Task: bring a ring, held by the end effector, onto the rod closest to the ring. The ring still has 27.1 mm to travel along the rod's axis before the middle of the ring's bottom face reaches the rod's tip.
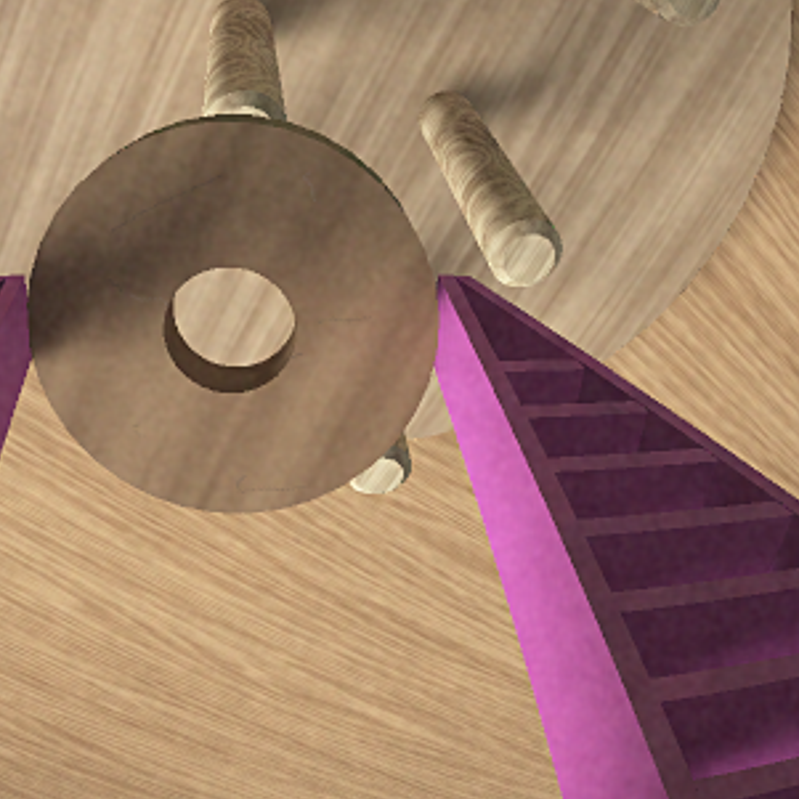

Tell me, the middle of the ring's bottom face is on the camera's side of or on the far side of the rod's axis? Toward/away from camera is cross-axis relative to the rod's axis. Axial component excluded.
far side

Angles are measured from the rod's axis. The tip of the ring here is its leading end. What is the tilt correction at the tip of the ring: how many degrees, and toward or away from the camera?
14° toward the camera

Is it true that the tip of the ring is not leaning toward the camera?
Yes

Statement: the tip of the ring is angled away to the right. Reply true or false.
true
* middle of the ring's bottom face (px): (234, 308)
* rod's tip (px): (245, 135)
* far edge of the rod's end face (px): (245, 163)
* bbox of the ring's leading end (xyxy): [46, 114, 428, 480]
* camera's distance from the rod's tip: 11.6 cm
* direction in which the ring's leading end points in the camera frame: [0.07, -0.27, 0.96]
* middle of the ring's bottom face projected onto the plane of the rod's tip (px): (234, 198)
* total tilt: 15°
